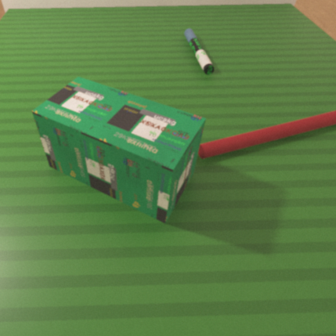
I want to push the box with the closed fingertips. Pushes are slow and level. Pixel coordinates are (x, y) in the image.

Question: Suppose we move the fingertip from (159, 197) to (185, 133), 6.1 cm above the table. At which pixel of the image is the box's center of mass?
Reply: (118, 145)

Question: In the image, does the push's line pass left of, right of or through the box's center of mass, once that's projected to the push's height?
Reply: Right of it

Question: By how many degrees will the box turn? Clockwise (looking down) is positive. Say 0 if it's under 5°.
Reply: -35
